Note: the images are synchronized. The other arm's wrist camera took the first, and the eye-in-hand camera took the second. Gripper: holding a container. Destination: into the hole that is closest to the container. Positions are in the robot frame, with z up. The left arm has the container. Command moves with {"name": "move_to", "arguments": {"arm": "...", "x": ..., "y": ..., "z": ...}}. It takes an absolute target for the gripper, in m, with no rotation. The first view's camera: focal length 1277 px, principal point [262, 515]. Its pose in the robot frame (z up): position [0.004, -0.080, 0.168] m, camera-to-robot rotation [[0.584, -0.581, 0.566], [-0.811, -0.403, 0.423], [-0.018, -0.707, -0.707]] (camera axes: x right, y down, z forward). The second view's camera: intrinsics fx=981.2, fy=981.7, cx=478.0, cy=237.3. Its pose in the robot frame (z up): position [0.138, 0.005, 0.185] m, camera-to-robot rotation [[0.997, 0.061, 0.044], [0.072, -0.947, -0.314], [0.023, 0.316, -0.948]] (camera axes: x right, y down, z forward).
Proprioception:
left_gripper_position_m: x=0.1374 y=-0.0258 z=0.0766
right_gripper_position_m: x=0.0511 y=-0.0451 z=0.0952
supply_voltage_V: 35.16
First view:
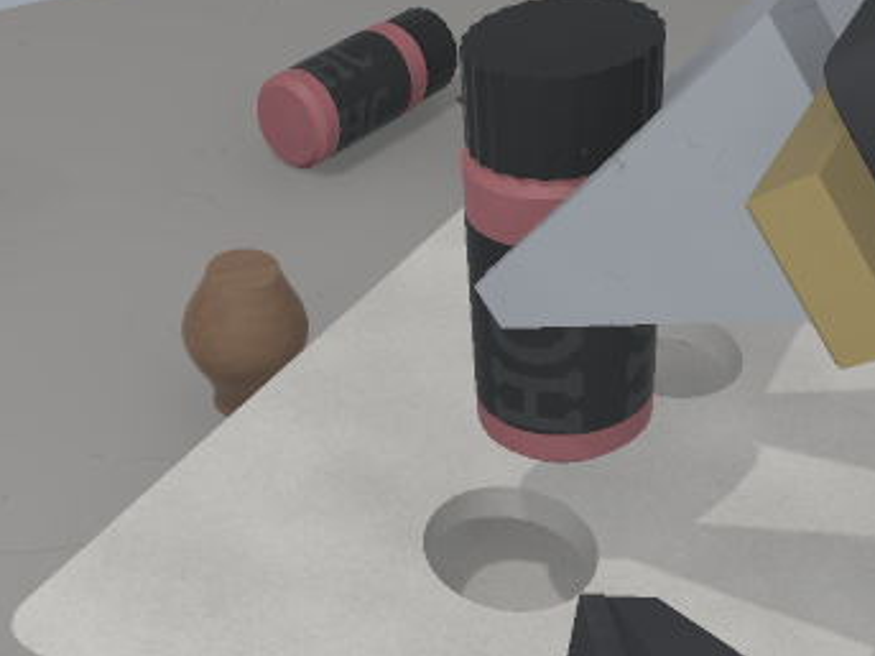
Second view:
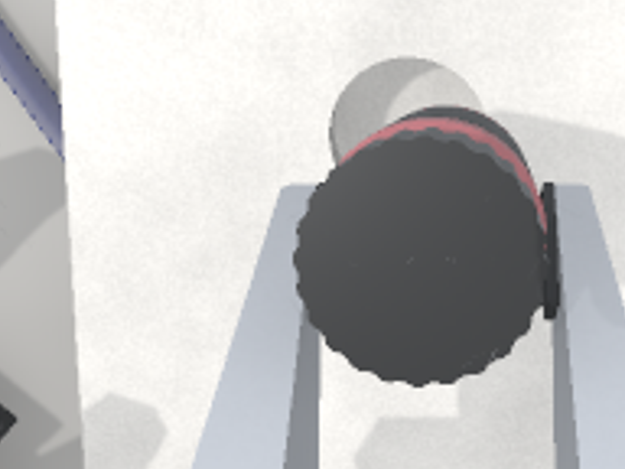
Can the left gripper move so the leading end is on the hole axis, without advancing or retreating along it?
{"name": "move_to", "arguments": {"arm": "left", "x": 0.1309, "y": -0.0237, "z": 0.0766}}
